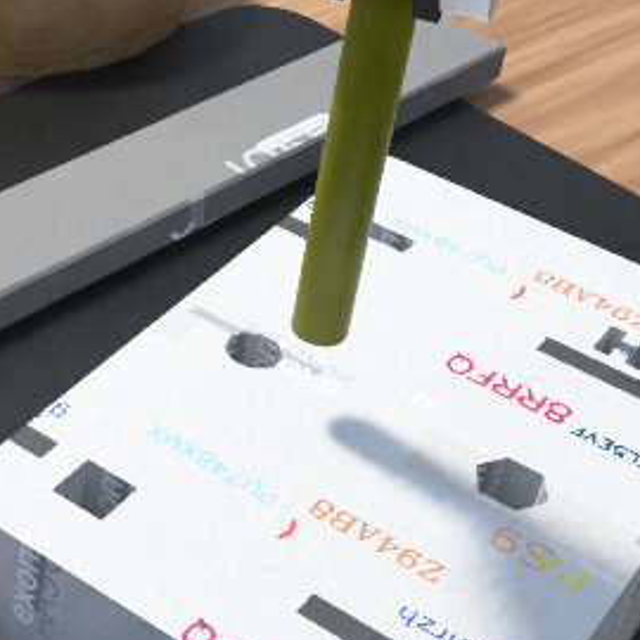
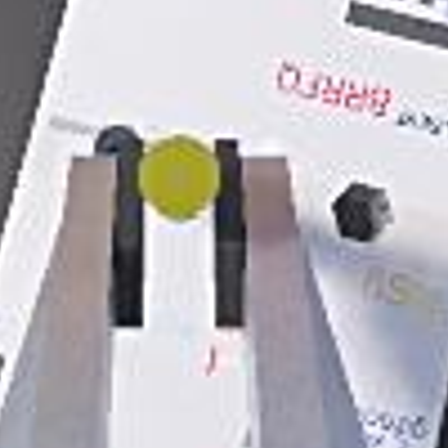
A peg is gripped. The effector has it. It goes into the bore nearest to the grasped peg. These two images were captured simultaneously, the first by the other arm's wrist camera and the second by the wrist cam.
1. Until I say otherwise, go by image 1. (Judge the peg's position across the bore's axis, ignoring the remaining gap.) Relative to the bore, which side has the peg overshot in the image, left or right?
Right
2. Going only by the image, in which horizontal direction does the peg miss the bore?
Rightward
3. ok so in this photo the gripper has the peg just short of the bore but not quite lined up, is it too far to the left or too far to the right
too far to the right
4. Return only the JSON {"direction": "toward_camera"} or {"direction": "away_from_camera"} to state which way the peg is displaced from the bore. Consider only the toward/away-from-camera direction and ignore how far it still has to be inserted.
{"direction": "toward_camera"}
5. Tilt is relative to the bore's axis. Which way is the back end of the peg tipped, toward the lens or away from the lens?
Toward the lens
